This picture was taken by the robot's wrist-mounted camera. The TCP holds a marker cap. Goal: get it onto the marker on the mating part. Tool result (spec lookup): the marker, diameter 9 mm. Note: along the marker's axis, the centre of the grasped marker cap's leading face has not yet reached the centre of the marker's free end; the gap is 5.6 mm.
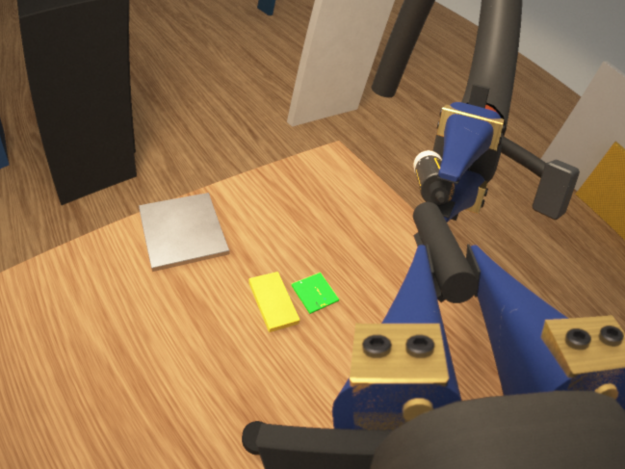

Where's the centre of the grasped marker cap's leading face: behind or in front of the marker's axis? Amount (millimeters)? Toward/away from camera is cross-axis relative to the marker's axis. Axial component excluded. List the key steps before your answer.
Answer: Leading end at (426, 214), marker at (441, 199)
Gap along the axis ≈ 5.6 mm
Pushed straight on, it lands at (425, 209)
Its miss has a component of 4.8 px away from the viewer
Scale that way ≈ 2.08 px/mm
Offset = 4.8 / 2.08 = 2.3 mm
Answer: Behind, 2.3 mm

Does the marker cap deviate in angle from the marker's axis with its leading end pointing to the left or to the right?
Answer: Left

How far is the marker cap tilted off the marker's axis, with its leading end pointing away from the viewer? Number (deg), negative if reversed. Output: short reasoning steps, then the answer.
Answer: Leading end at (426, 214)
50 mm back along its center line: (455, 277)
If it were straight, that would be at (439, 271)
The difference has a component of 10.9 px away from the viewer
At about 2.58 px/mm, that's 10.9 / 2.58 = 4.2 mm
Its rear end leans asin(4.2 / 50) = 5° that way, so its leading end points toward the viewer
Answer: -5
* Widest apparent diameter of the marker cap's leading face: 28 px
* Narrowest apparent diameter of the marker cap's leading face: 25 px
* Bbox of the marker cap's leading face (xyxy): [412, 201, 439, 227]
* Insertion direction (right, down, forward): [0.04, -0.39, 0.92]
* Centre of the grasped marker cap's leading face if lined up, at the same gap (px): (443, 204)
